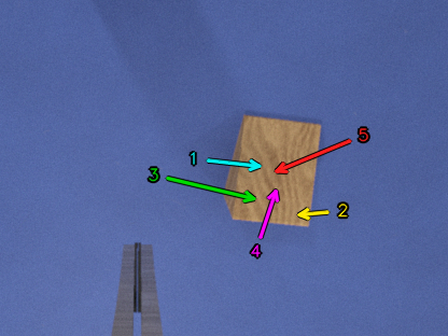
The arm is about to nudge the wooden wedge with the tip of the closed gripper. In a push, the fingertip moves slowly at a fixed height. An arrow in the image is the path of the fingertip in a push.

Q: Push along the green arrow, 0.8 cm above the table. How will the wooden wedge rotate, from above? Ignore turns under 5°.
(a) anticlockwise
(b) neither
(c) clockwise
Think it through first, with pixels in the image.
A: The push goes from [167, 178] to [253, 198].
In the image, it goes mostly right.
The center of mass is at [270, 179].
The push's line passes below the center of mass.
Pushing right, below the center of mass, turns it counterclockwise.
Answer: a
